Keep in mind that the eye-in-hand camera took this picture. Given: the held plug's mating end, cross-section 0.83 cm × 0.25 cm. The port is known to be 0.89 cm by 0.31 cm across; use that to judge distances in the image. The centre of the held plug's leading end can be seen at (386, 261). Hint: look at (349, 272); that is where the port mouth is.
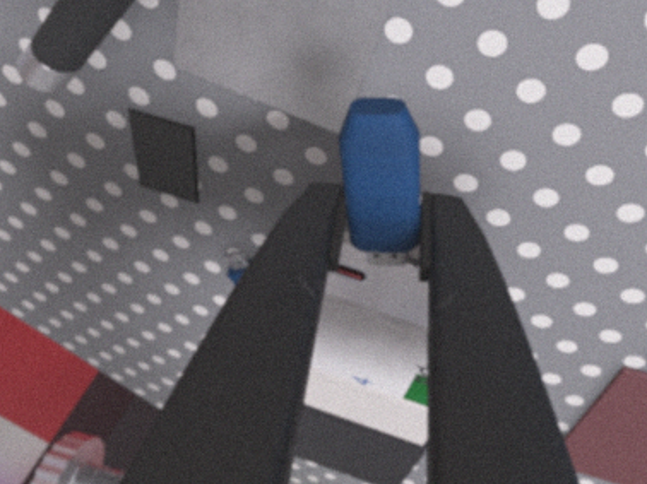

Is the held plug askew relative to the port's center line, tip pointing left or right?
right
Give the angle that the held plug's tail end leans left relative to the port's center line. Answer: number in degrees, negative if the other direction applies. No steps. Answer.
16
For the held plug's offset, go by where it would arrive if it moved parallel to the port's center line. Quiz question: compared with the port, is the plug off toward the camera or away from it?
Toward it
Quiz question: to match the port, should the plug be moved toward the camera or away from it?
Away from it
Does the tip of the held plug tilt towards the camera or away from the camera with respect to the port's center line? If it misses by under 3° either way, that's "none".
none
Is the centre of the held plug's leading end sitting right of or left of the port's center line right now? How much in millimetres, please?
7.2 mm right
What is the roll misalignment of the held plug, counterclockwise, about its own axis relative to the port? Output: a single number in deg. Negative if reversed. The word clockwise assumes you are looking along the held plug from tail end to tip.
8
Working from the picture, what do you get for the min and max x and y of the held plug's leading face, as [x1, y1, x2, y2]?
[366, 256, 405, 267]
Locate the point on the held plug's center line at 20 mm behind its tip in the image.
(382, 190)
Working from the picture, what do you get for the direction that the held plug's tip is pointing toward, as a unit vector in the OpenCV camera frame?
[0.05, 0.83, 0.56]
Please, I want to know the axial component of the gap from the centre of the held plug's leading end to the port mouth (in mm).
26.7
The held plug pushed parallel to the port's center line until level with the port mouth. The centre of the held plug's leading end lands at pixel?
(361, 326)
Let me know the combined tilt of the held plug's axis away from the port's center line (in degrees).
16
